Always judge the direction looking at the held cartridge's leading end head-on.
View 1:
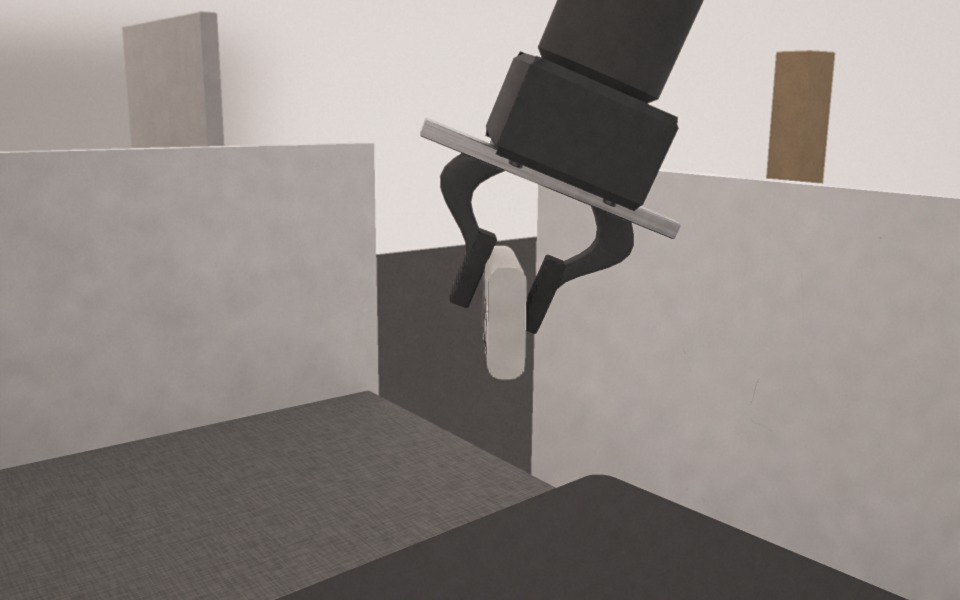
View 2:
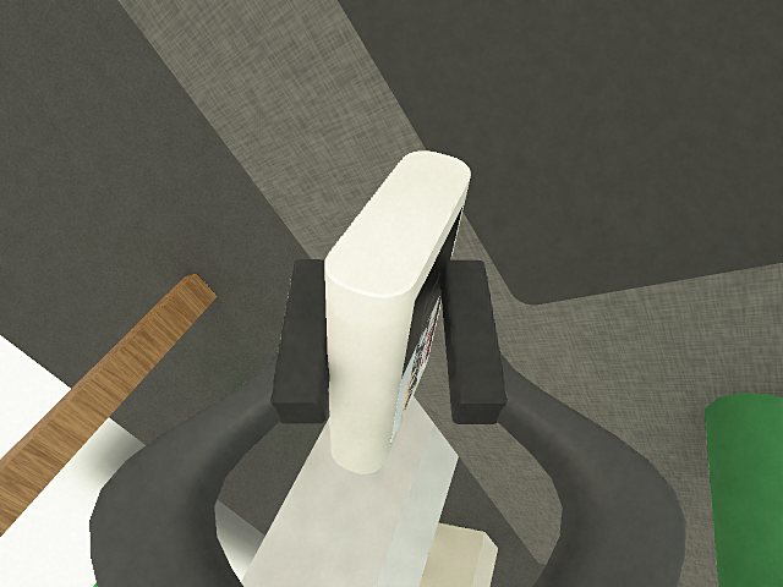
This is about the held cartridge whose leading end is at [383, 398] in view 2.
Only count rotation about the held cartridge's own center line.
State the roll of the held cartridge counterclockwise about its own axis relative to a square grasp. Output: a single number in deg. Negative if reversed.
22
